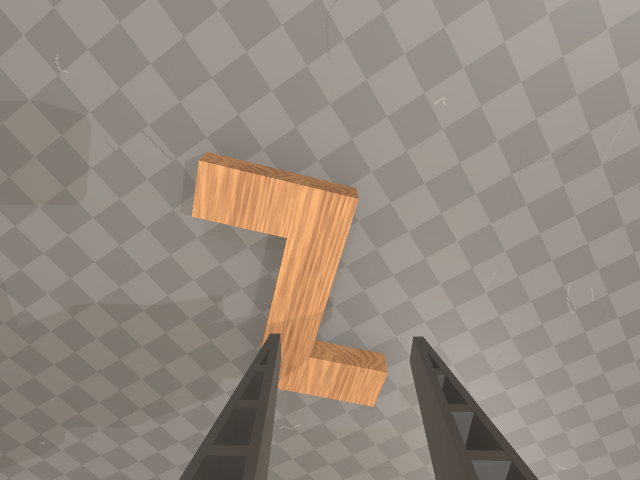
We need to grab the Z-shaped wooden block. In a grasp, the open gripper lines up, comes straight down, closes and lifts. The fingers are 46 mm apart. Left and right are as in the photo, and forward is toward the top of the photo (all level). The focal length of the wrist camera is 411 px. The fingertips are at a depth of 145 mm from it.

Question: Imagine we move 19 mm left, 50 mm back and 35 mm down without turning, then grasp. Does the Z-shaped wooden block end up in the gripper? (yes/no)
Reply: no

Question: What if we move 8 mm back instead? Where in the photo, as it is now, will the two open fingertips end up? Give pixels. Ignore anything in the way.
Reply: [281, 364] and [409, 366]
